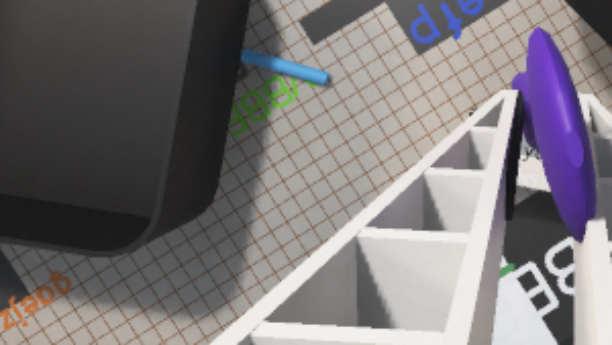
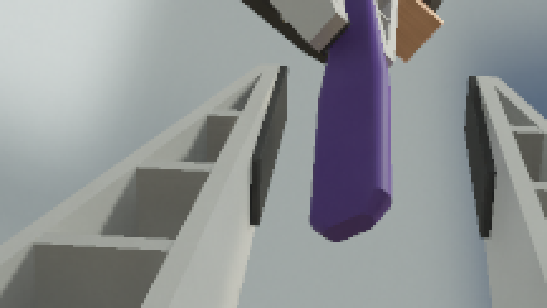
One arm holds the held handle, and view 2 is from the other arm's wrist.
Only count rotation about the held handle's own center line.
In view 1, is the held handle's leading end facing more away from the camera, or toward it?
Away

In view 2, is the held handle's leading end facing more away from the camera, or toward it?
Toward

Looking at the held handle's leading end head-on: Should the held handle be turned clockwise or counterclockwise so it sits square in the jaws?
Counterclockwise

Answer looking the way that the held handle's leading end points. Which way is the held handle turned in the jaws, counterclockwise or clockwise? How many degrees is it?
Counterclockwise, 15 degrees

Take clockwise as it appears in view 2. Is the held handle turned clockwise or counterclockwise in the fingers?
Clockwise
